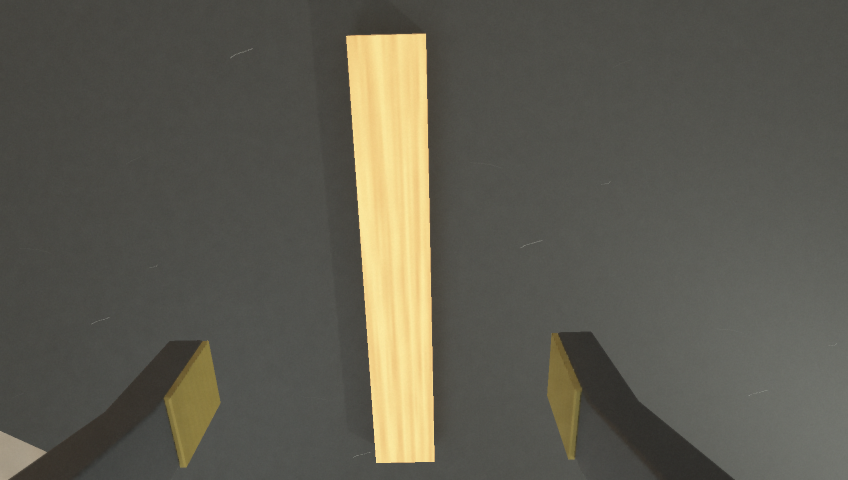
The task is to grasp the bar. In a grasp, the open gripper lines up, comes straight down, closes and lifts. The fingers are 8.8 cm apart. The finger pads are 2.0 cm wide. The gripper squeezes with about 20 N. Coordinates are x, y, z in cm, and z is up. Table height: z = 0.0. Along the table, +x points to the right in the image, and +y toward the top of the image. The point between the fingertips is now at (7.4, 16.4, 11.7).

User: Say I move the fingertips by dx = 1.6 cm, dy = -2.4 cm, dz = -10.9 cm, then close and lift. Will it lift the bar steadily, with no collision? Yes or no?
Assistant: Yes

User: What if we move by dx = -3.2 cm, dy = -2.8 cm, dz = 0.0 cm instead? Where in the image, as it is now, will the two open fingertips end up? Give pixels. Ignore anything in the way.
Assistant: (114, 454) and (426, 447)

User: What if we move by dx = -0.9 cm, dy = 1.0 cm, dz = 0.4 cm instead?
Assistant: (168, 347) and (519, 339)

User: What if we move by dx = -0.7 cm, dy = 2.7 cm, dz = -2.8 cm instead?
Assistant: (211, 238) and (511, 231)

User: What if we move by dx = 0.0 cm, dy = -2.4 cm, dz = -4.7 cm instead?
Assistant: (270, 352) and (515, 346)

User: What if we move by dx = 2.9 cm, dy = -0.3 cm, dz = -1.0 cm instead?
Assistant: (330, 361) and (642, 354)

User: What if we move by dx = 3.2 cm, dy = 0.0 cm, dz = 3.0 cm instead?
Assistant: (314, 455) and (728, 446)
